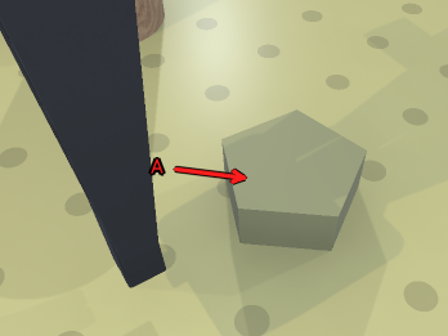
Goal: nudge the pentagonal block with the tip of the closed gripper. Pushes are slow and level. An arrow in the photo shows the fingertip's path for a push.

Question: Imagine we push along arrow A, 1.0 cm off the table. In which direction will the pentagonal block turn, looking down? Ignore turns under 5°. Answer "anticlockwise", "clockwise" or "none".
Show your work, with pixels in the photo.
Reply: The push goes from [176, 169] to [243, 177].
In the photo, it goes mostly right.
The center of mass is at [291, 180].
The push's line passes through the center of mass.
Pushing right, through the center of mass, slides it with almost no turn.
Answer: none
